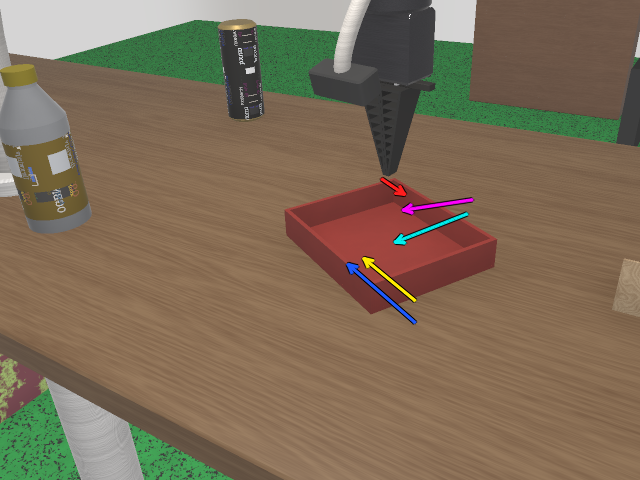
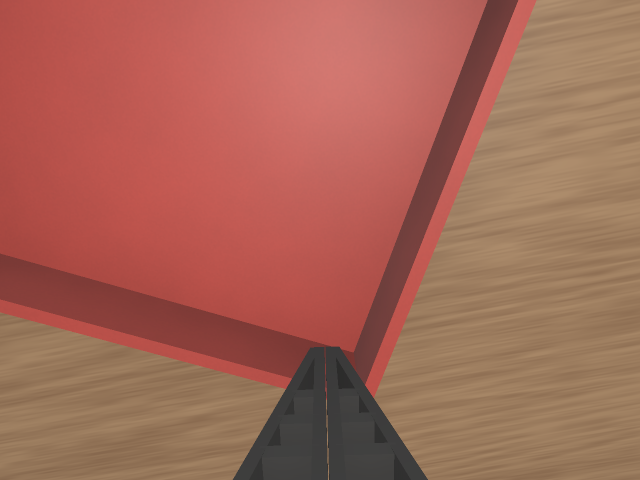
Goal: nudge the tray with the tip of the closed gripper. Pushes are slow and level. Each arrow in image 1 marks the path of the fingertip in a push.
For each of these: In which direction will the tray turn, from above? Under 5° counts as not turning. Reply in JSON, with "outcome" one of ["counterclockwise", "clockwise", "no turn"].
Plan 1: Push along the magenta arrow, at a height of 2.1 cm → {"outcome": "counterclockwise"}
